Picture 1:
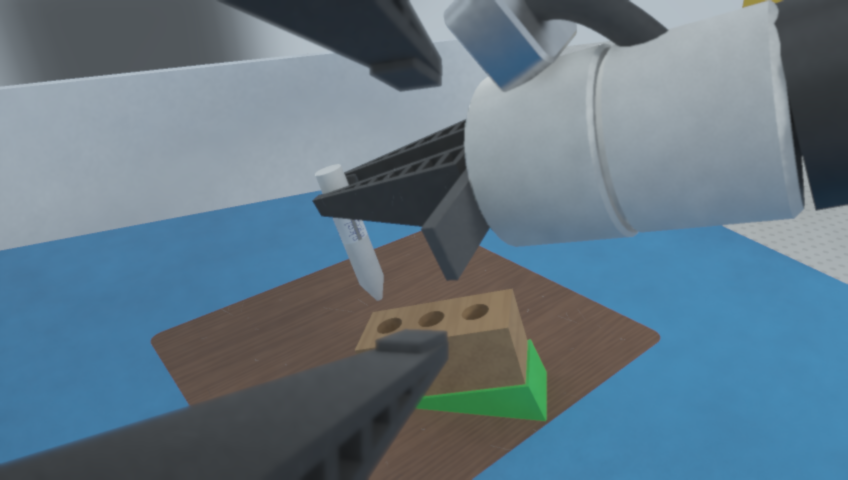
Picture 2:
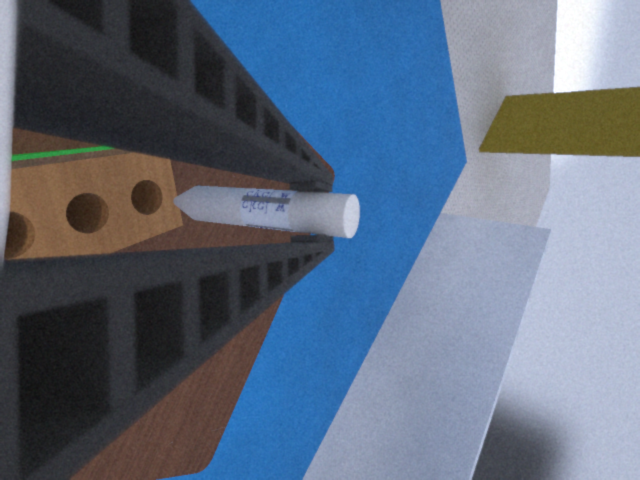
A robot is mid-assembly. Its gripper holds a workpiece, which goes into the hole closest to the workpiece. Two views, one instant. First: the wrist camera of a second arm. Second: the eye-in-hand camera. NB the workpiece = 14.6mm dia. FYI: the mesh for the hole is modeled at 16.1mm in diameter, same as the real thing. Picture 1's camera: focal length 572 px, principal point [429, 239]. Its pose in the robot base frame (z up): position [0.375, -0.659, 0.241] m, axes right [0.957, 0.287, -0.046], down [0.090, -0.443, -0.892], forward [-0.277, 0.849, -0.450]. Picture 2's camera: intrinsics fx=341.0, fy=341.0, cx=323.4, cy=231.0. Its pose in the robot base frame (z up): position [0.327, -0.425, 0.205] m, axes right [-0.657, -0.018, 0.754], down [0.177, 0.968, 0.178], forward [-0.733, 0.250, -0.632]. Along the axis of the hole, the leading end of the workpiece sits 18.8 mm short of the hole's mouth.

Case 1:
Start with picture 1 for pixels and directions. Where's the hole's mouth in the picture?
[389, 325]

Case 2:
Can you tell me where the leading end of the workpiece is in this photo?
[379, 298]

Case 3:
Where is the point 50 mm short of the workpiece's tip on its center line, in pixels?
[349, 223]

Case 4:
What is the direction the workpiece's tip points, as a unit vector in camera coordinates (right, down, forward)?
[0.30, 0.87, 0.39]

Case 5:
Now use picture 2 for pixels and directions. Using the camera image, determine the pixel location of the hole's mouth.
[147, 197]

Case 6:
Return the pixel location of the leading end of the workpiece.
[176, 201]

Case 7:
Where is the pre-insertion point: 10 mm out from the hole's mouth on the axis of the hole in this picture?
[162, 198]

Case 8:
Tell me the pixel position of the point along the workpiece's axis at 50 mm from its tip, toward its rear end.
[272, 209]

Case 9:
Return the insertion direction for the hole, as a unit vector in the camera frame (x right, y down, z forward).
[-0.90, -0.10, 0.43]

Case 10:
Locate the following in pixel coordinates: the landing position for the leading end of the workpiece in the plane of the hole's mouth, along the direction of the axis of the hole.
[147, 198]

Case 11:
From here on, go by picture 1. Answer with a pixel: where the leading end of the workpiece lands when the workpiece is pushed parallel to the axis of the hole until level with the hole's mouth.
[389, 324]

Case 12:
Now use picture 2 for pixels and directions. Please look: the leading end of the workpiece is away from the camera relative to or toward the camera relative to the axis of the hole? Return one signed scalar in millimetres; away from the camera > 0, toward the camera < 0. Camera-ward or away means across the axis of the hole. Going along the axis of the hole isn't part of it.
0.1
